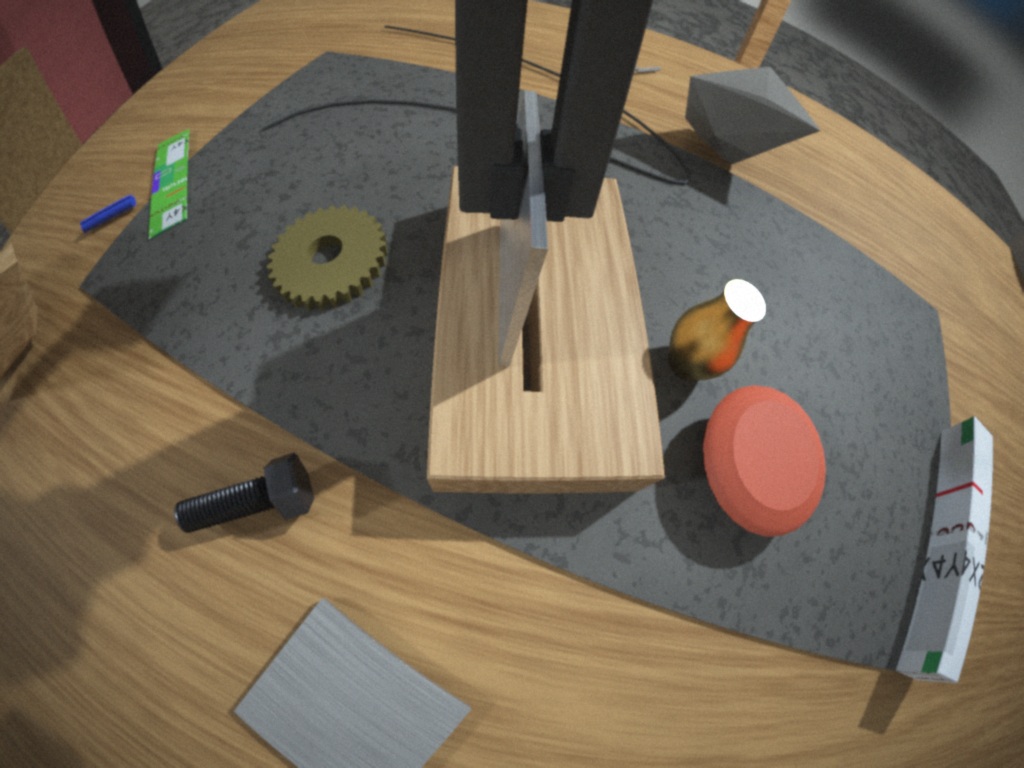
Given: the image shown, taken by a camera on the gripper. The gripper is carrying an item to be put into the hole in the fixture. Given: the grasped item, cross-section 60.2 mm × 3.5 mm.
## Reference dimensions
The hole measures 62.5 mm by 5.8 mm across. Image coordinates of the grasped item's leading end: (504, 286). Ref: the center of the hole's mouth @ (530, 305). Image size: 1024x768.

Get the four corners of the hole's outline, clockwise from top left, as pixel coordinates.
(520, 236), (535, 237), (541, 391), (523, 390)
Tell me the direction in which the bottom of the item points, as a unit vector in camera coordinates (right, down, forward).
[-0.14, 0.37, 0.92]
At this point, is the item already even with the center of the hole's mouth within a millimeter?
Yes
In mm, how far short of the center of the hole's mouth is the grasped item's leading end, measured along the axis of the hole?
1 mm
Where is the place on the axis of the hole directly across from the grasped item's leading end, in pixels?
(530, 304)
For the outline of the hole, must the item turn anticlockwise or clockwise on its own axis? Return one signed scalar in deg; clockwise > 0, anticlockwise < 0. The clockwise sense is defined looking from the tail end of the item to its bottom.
0.0
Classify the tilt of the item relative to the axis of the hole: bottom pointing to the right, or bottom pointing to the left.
Left
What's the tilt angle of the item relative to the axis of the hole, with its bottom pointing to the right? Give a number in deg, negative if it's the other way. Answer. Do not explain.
-2.7
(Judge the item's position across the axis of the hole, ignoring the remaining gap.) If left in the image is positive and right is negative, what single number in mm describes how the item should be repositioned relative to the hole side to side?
-10 mm
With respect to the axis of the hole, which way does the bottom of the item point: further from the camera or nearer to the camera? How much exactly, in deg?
Further, 0.8°
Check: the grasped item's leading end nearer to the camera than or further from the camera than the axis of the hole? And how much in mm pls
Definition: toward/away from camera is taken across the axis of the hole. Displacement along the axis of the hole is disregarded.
Further, 5 mm
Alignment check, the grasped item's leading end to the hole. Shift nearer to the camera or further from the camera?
Nearer
